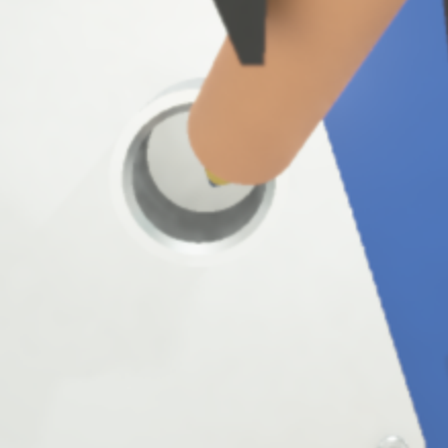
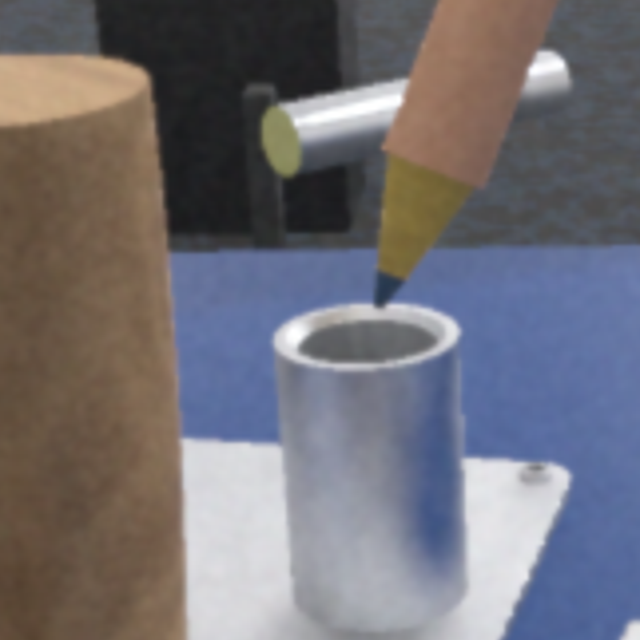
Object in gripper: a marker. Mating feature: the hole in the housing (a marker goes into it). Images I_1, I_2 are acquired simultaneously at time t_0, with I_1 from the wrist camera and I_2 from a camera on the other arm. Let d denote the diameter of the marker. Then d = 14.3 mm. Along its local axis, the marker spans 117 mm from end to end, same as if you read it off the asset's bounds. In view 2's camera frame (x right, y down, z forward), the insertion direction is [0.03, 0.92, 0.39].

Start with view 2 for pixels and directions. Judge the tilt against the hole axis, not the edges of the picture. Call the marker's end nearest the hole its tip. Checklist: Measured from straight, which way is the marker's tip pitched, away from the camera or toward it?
The tip is pitched 14.5° toward the camera.
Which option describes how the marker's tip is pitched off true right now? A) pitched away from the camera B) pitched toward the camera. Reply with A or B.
B
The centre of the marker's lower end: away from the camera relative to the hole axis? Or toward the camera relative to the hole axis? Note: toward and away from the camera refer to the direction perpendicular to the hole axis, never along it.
Toward
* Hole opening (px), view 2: (366, 335)
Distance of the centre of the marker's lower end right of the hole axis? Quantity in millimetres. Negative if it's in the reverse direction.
+1.7
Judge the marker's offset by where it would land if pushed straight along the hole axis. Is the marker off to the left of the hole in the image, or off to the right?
It's off to the right.
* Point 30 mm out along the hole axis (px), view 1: (191, 205)
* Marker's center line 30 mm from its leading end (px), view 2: (461, 95)
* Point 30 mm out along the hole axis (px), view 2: (354, 116)
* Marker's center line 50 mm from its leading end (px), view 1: (302, 30)
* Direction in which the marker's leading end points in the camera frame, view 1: [-0.23, 0.34, 0.91]
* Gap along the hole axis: 4.2 mm
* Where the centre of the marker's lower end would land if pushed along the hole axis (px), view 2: (379, 337)
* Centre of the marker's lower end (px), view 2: (378, 308)
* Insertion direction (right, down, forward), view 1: [-0.02, -0.10, 1.00]
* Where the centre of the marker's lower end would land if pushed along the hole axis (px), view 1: (214, 178)
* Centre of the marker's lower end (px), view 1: (214, 181)
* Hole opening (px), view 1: (199, 178)
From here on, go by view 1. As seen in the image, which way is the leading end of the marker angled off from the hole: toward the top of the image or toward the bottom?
bottom
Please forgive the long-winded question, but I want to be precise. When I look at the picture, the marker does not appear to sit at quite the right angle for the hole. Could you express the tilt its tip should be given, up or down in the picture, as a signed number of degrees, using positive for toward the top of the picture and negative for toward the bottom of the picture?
+24.9°
